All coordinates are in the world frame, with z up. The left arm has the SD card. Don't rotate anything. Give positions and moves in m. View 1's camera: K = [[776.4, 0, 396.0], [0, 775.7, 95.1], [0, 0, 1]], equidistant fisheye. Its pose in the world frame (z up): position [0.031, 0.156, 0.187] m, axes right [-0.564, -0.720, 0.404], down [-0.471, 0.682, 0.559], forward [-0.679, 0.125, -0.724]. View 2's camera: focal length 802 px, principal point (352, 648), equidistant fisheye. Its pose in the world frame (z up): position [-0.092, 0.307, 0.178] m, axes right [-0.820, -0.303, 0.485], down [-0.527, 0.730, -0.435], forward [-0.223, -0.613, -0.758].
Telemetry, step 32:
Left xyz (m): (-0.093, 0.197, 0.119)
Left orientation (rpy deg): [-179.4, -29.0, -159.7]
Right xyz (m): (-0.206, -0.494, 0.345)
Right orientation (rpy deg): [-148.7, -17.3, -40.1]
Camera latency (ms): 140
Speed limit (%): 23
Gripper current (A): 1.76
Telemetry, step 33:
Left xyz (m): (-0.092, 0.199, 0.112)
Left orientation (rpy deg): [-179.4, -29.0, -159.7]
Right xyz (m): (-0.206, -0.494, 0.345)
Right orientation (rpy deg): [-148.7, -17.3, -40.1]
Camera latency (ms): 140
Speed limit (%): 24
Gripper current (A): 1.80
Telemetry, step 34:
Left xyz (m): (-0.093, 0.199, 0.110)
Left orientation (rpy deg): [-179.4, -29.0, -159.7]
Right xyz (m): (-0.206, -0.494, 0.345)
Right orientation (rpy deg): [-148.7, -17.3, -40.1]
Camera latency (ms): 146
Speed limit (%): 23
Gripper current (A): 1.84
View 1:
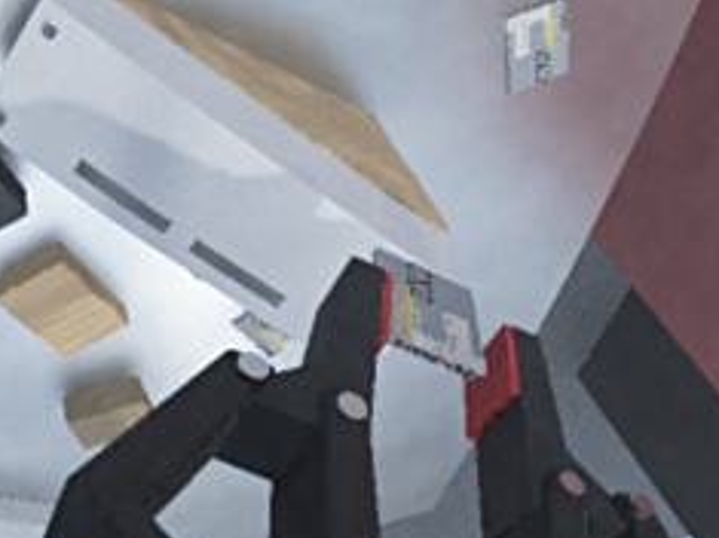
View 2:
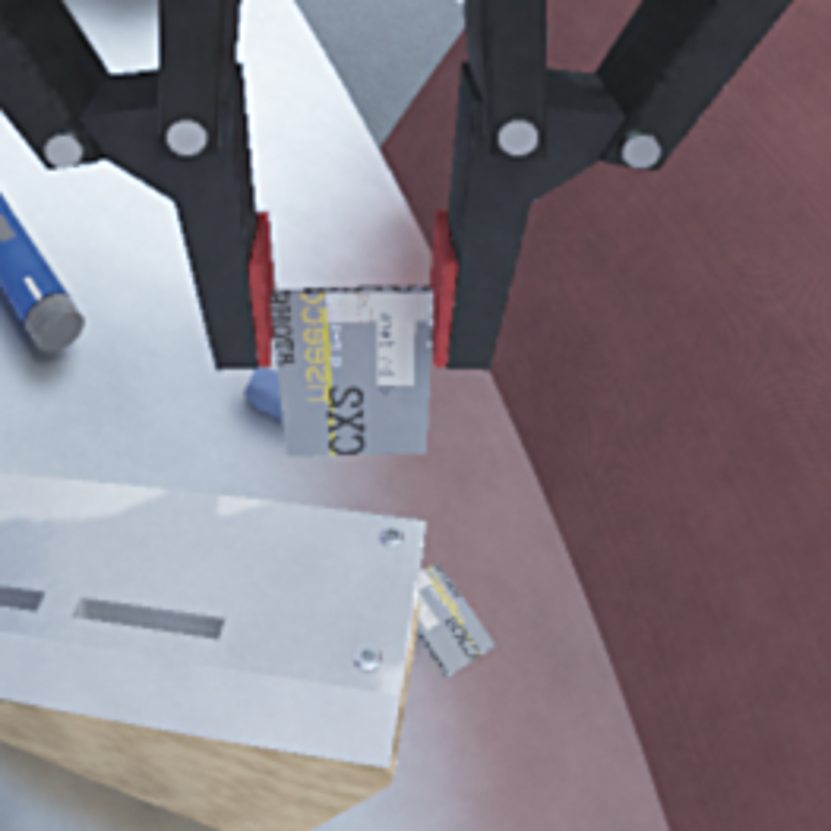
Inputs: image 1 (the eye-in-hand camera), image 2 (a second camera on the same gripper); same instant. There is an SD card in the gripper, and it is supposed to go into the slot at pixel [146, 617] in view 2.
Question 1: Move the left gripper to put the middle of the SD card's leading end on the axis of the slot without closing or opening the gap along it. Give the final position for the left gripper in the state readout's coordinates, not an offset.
(-0.073, 0.236, 0.096)
